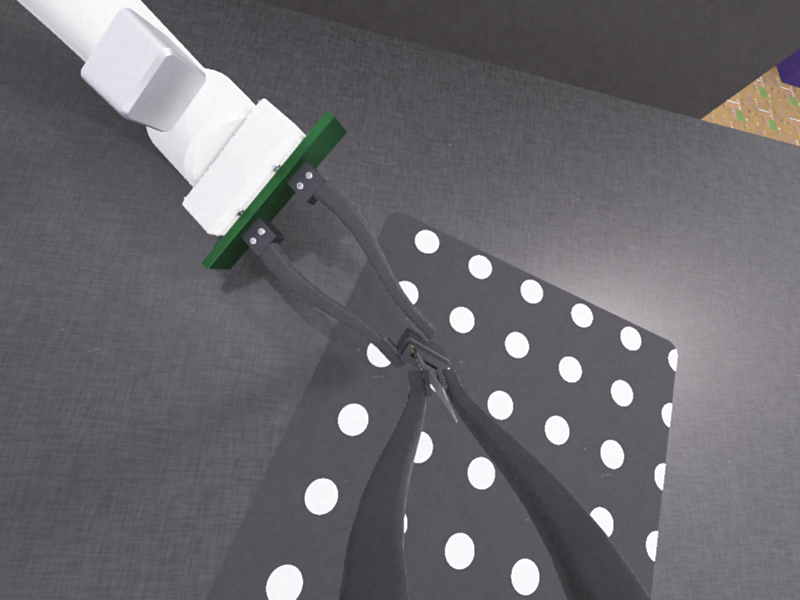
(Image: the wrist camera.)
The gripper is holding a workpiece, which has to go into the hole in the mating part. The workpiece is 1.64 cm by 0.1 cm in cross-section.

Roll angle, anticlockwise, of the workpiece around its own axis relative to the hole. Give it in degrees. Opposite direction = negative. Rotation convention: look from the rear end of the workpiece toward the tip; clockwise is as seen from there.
-36
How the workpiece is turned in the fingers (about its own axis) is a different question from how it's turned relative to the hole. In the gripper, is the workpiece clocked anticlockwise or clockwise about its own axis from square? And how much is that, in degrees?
anticlockwise, 21 degrees
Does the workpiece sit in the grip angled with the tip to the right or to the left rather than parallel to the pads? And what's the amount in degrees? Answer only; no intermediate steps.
left, 11 degrees
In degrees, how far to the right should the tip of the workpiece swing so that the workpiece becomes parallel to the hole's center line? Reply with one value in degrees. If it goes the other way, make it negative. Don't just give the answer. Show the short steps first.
Tip at x=417, y=358
30 mm back along its center line: x=434, y=383
If it were straight, that would be at x=421, y=384
The difference has a component of 12.6 px to the right
At about 2.27 px/mm, that's 12.6 / 2.27 = 5.6 mm
Its rear end leans asin(5.6 / 30) = 11° that way, so its tip points to the left
Answer: 11
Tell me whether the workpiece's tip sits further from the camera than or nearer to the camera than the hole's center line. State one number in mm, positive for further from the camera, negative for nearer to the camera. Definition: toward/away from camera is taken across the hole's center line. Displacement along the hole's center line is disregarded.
-3.2
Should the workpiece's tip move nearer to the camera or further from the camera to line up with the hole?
further
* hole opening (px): x=424, y=362
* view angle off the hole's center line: 23 degrees
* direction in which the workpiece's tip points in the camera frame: [-0.19, -0.19, 0.96]
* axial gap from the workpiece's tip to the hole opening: 0.8 mm
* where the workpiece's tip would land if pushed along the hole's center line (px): x=417, y=357
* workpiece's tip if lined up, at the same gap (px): x=424, y=362
